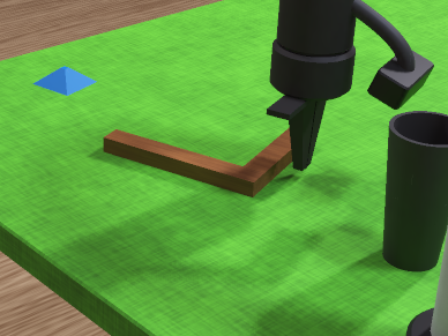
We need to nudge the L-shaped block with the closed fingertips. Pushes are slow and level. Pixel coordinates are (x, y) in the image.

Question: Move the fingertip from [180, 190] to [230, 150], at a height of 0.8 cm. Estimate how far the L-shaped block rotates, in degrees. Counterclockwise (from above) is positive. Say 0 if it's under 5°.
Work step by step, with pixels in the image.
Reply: In the image, it goes mostly right.
The center of mass is at [219, 159].
The push's line passes through the center of mass.
Pushing right, through the center of mass, slides it with almost no turn.
Answer: 0
